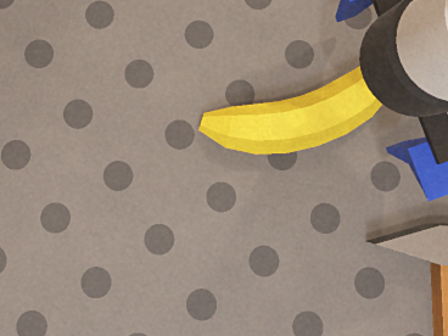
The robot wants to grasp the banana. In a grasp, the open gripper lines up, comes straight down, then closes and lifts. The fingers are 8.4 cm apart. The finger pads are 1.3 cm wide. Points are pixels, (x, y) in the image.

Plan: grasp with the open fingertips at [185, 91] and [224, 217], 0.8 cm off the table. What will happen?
It slips out as the fingers close.
